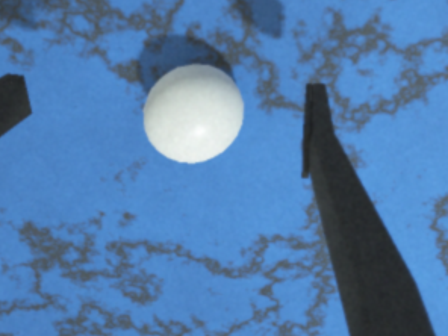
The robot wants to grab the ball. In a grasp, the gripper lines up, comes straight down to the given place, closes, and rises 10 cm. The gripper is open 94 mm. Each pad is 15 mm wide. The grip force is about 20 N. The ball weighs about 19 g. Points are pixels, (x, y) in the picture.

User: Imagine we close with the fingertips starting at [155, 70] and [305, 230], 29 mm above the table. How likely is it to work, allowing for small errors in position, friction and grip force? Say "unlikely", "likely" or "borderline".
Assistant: borderline
